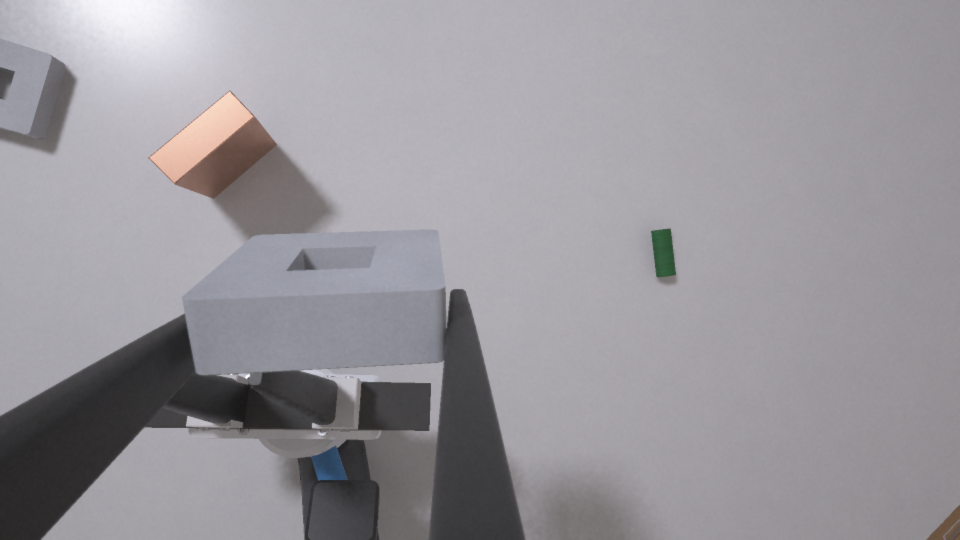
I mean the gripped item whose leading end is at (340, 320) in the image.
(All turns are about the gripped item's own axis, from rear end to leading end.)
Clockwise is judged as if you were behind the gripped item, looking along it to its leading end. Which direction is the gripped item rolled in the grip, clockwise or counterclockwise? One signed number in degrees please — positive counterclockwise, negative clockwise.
4
